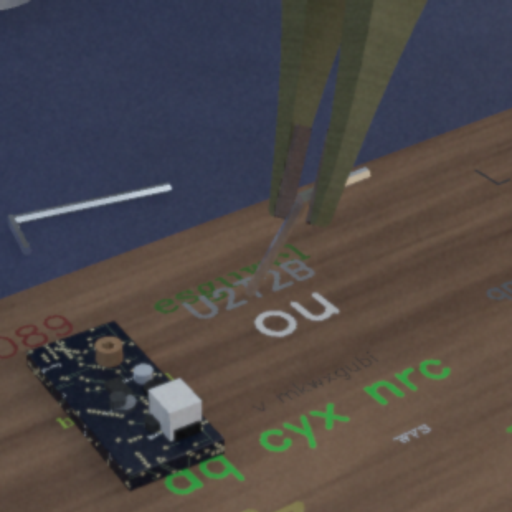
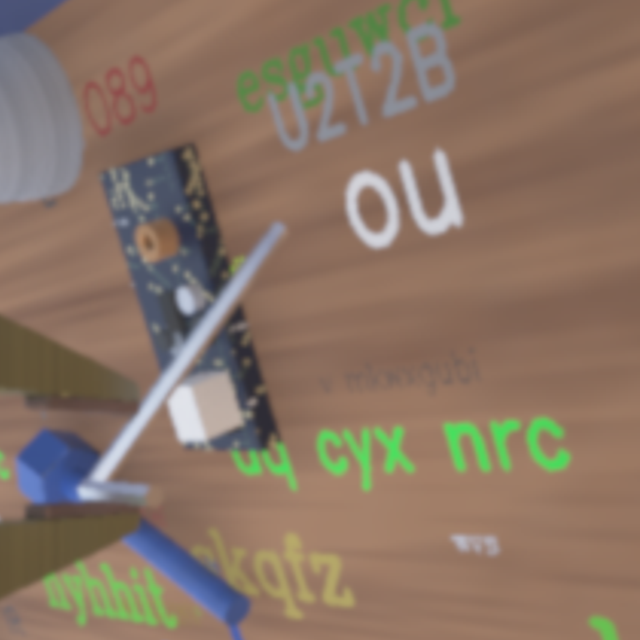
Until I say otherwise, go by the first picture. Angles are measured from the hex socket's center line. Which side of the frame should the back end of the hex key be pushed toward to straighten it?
Left

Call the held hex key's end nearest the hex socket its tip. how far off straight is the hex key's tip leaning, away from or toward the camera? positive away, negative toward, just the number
+28°

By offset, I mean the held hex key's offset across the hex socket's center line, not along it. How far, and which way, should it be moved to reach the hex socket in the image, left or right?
37.7 mm left

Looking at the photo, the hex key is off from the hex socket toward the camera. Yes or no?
No
